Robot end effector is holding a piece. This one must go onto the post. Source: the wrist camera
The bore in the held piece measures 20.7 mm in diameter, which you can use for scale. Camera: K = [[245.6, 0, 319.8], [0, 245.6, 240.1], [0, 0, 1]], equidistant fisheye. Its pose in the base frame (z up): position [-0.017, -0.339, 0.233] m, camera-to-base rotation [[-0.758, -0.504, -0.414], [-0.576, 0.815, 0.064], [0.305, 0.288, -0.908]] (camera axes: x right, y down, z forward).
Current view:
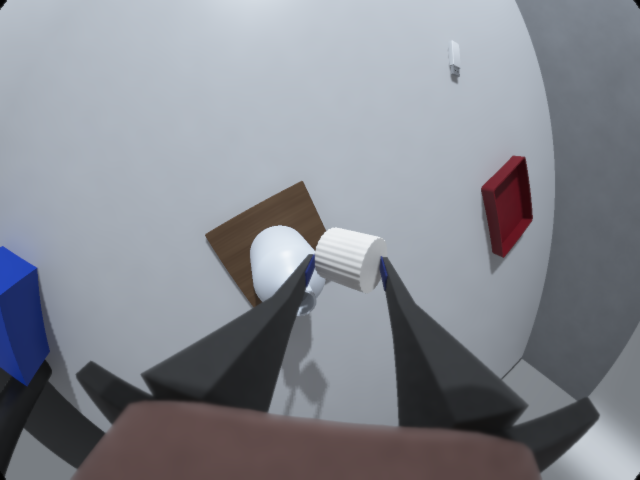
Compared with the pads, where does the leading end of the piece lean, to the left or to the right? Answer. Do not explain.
left
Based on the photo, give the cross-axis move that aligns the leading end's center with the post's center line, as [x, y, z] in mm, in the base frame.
[-9.5, 35.5, 0.0]
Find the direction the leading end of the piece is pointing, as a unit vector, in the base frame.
[0.43, 0.31, -0.85]
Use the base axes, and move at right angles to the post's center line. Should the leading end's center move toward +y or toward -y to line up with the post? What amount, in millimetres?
36 mm +y
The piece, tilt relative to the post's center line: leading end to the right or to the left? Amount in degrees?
32° left
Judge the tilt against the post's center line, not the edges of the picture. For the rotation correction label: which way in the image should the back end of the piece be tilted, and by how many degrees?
Left, 32°
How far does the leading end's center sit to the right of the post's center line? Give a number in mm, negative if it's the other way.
+14
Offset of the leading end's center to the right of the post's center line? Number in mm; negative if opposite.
+14
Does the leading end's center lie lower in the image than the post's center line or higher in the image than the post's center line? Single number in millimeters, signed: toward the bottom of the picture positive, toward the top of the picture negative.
-34
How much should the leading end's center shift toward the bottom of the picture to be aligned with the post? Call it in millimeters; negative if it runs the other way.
+34
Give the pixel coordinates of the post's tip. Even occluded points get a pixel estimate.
[301, 303]
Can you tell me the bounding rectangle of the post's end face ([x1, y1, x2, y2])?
[285, 289, 316, 316]
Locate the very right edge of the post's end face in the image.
[316, 300]
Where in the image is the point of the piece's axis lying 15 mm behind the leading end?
[355, 260]
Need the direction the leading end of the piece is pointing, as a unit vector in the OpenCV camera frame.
[-0.77, -0.20, 0.61]
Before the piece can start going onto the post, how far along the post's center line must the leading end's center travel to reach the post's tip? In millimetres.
11 mm
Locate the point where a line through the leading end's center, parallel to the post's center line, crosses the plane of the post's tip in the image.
[324, 246]
